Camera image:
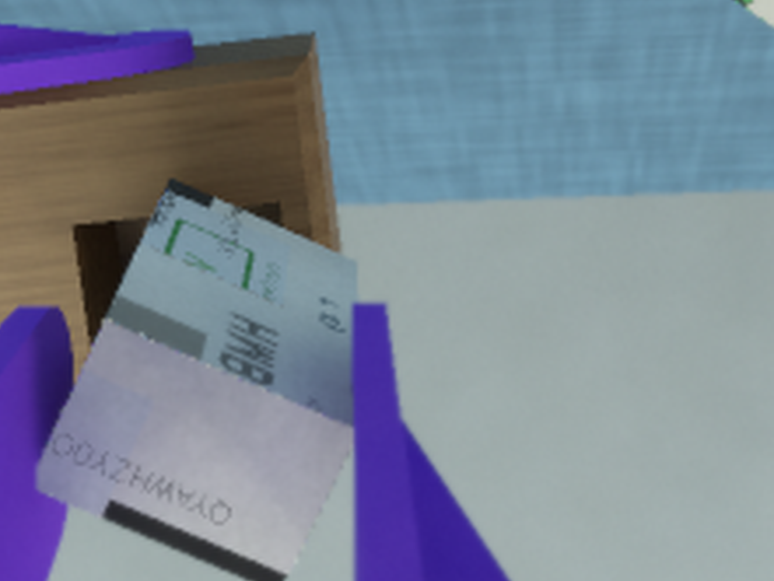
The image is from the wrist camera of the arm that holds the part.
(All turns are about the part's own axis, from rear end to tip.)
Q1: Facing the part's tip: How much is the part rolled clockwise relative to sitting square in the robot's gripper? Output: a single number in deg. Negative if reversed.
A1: -26
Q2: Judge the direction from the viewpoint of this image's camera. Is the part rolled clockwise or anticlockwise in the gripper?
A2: clockwise
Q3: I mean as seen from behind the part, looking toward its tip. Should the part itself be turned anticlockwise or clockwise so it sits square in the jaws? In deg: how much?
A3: anticlockwise, 26°
